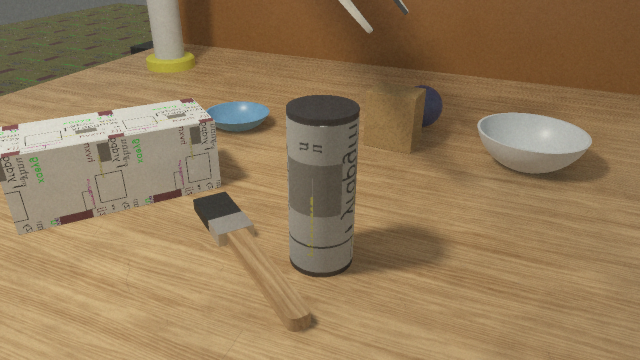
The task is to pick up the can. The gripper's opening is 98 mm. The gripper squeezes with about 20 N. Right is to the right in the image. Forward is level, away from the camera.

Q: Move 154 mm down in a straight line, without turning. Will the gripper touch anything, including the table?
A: No.
